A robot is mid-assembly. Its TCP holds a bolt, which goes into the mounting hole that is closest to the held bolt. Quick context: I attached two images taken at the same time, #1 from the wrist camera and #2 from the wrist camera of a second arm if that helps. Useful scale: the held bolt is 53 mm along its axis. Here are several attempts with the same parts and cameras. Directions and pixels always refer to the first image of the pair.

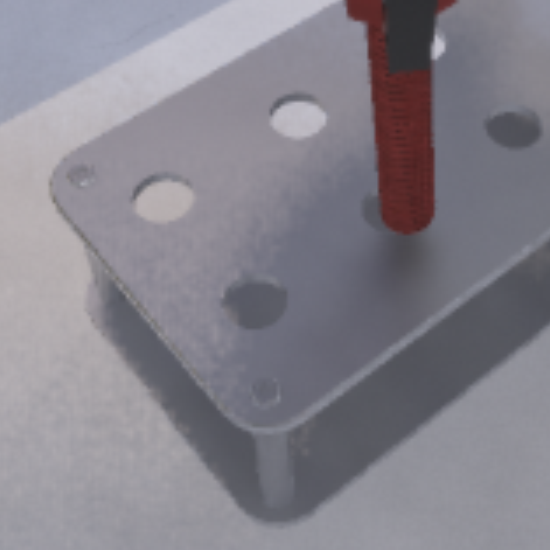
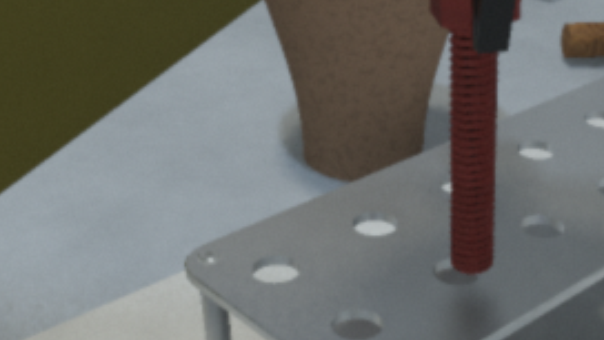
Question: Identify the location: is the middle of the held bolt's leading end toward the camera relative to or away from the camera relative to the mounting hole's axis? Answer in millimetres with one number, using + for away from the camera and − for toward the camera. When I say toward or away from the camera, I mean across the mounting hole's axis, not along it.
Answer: -3.8

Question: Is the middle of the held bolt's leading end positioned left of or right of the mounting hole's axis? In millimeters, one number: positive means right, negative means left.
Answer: 2.3
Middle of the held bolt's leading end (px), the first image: (407, 212)
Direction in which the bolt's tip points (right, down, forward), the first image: [0.00, 0.63, 0.78]

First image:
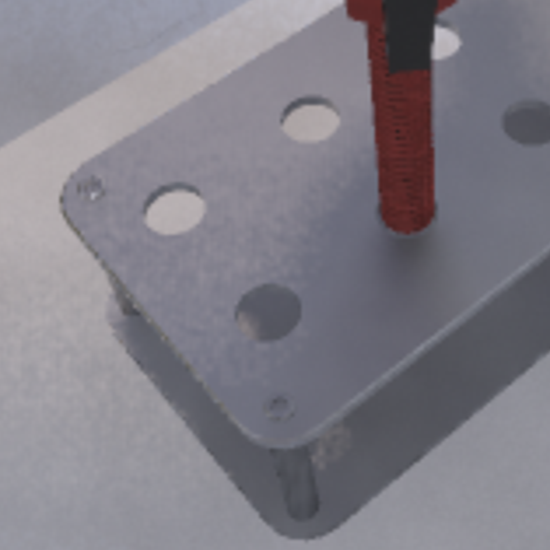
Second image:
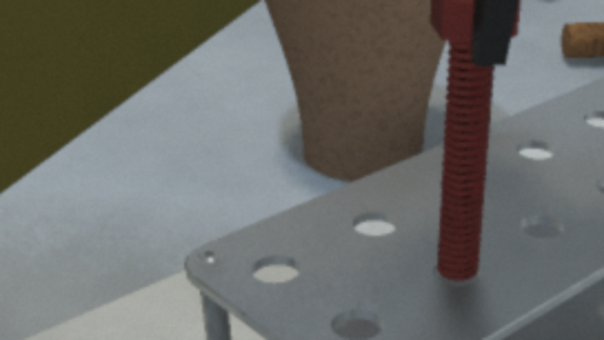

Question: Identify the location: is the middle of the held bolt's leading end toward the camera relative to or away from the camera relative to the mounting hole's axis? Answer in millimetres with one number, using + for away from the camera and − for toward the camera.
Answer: -0.5

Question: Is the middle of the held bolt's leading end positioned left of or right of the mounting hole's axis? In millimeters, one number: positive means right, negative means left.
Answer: 0.0
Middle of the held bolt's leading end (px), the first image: (407, 212)
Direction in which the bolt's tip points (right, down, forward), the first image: [0.00, 0.63, 0.78]

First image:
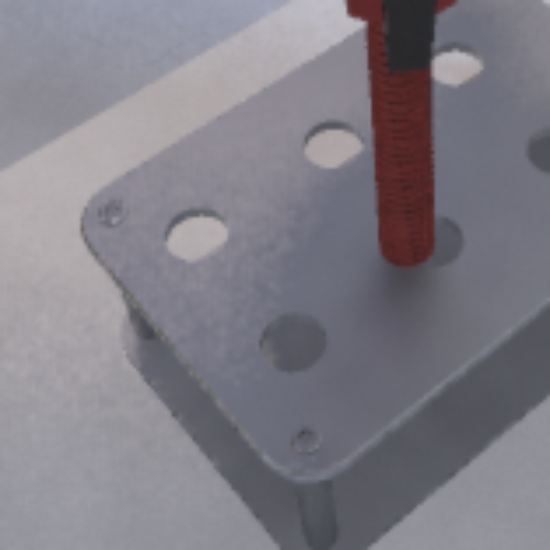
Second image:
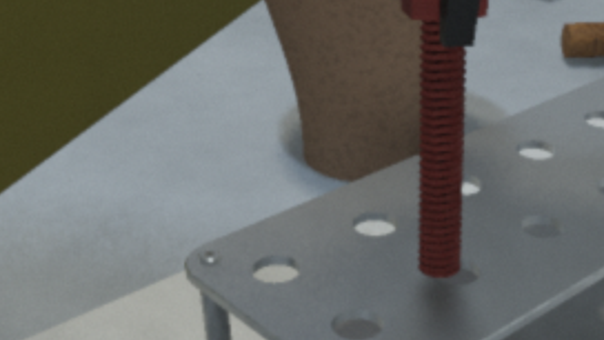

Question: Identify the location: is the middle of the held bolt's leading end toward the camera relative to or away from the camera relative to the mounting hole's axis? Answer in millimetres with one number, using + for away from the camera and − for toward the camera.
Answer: -2.6

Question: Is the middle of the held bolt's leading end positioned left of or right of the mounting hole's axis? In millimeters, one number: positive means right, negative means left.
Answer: -3.6
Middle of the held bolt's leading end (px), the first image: (407, 247)
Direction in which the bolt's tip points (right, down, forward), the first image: [0.00, 0.72, 0.70]
